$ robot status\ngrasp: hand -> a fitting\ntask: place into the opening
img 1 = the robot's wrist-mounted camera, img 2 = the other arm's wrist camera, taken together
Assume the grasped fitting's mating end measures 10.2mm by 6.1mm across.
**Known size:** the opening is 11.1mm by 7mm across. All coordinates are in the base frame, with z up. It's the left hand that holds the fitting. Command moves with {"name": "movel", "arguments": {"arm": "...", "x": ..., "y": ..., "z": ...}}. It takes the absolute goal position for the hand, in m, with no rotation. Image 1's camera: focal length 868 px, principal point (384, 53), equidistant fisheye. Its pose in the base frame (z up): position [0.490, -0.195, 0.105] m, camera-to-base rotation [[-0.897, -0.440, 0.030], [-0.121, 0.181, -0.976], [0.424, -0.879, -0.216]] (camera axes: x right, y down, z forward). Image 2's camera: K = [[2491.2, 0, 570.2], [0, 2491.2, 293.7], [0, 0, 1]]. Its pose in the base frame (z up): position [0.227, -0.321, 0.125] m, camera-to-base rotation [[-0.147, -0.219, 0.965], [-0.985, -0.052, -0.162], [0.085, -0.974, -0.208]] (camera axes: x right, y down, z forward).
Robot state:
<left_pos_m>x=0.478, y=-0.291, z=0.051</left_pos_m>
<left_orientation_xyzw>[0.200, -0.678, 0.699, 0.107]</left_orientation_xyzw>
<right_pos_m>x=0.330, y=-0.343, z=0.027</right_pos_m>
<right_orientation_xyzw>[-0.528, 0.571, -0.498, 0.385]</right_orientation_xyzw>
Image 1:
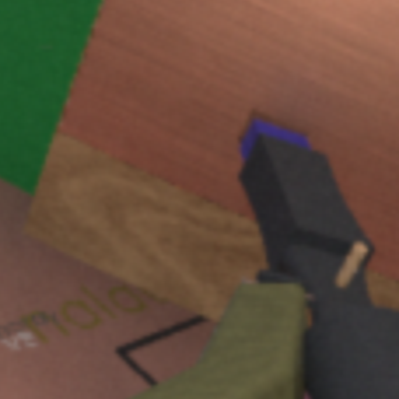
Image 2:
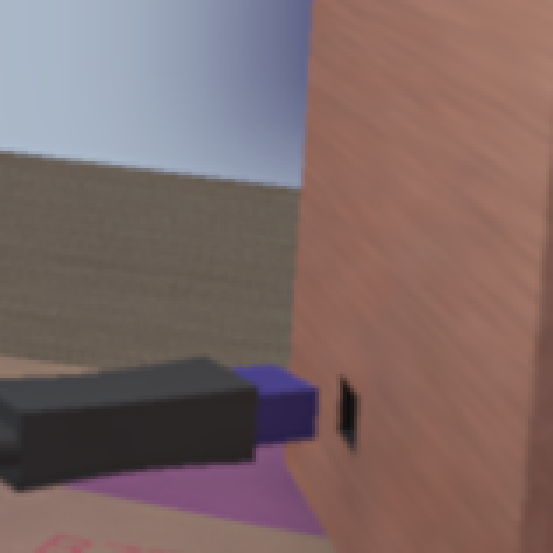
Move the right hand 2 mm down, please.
{"name": "movel", "arguments": {"arm": "right", "x": 0.330, "y": -0.343, "z": 0.025}}
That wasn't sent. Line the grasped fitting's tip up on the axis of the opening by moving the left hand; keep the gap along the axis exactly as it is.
{"name": "movel", "arguments": {"arm": "left", "x": 0.478, "y": -0.291, "z": 0.050}}
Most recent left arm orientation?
[0.200, -0.678, 0.699, 0.107]
